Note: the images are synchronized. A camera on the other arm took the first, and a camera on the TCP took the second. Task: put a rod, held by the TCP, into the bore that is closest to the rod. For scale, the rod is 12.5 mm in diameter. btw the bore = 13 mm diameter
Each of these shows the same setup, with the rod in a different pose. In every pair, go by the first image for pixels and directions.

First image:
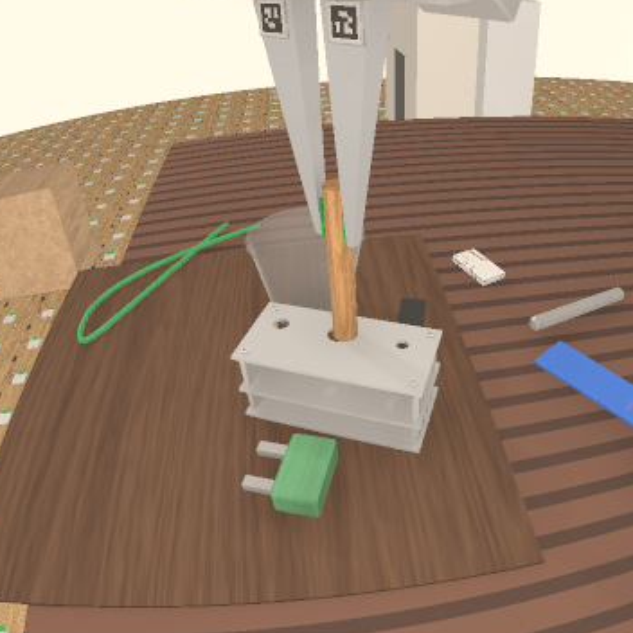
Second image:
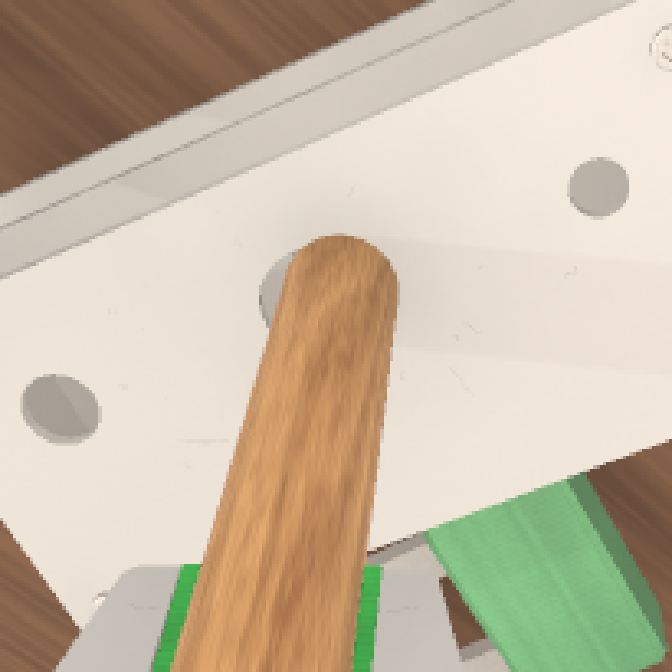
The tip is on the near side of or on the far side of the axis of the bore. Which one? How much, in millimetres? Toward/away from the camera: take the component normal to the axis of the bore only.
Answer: near side, 0.7 mm

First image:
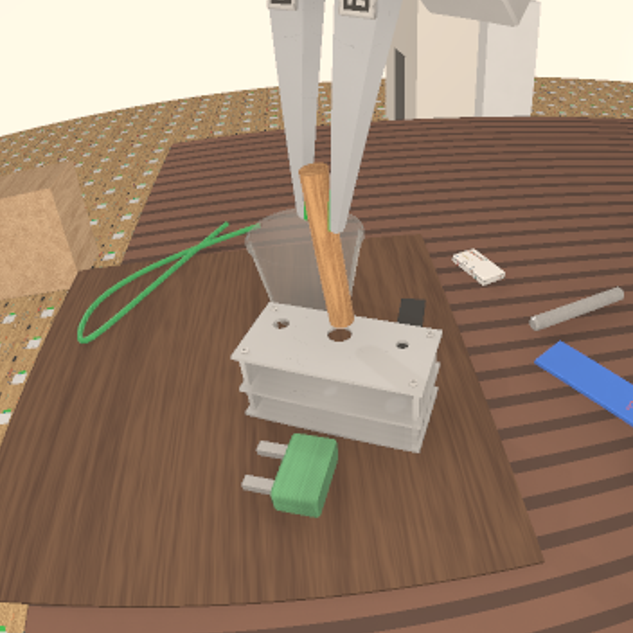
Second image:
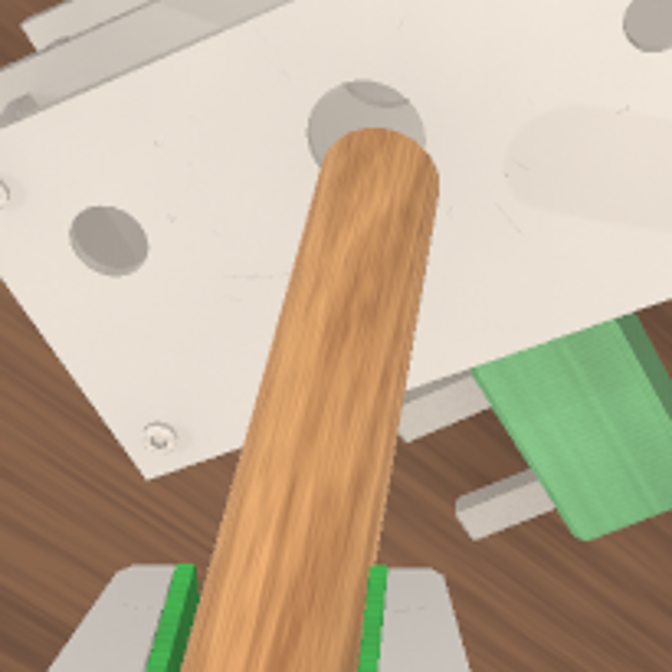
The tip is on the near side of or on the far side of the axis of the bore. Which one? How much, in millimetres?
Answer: near side, 1.8 mm

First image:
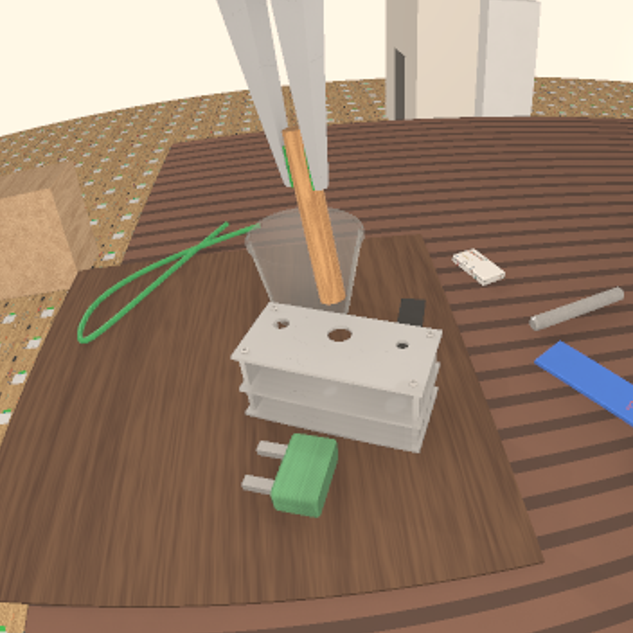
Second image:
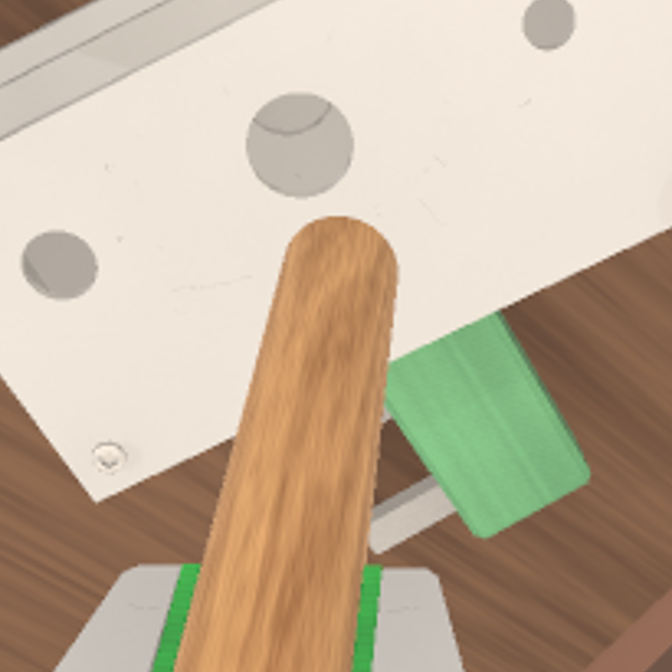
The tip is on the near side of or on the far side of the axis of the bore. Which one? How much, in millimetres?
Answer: near side, 4.7 mm

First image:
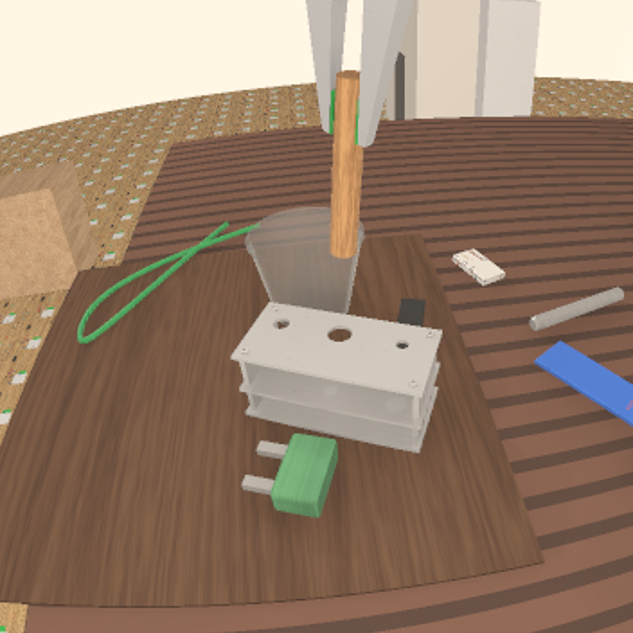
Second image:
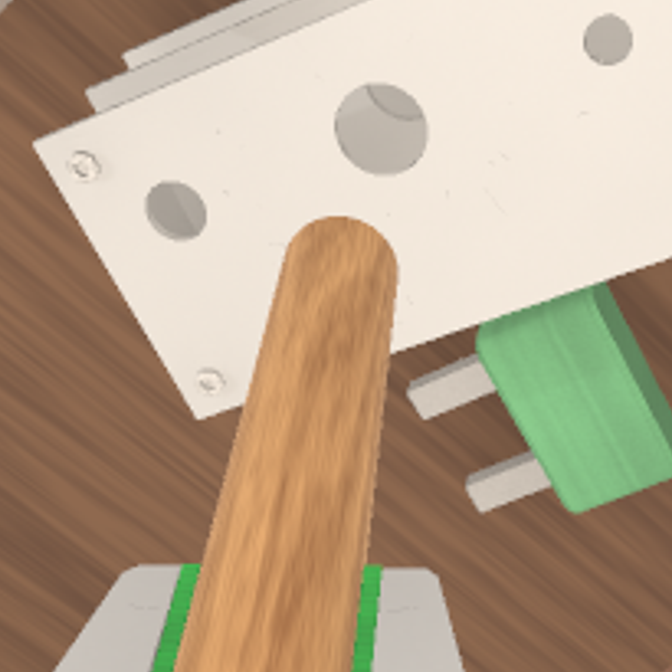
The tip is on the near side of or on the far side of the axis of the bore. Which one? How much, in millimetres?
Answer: near side, 1.3 mm

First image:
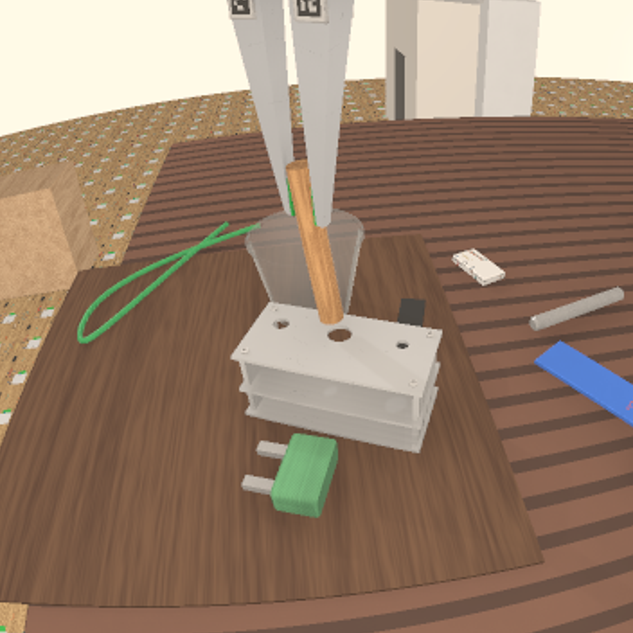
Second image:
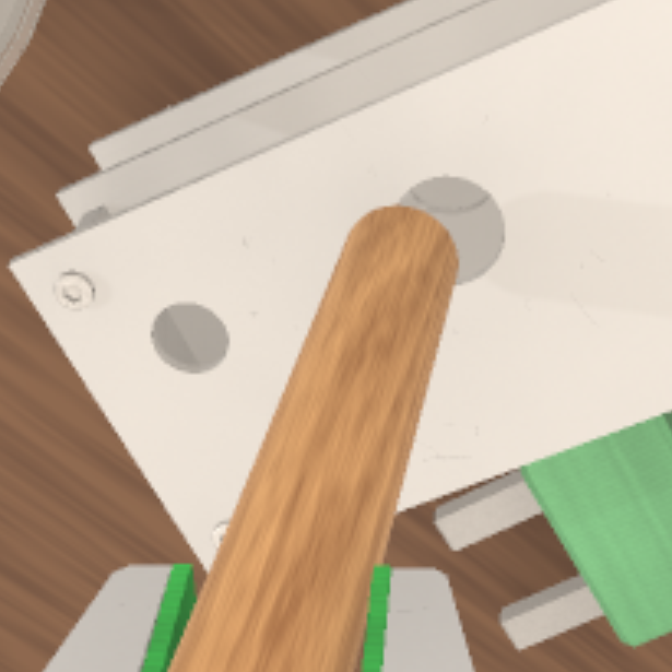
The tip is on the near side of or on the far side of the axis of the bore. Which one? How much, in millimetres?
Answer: far side, 3.5 mm
